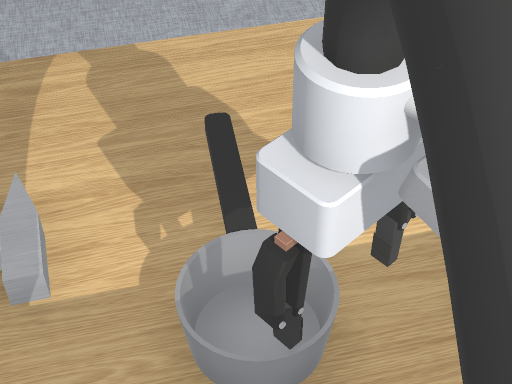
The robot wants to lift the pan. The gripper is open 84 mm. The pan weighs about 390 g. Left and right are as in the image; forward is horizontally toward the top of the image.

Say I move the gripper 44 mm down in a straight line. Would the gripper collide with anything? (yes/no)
yes
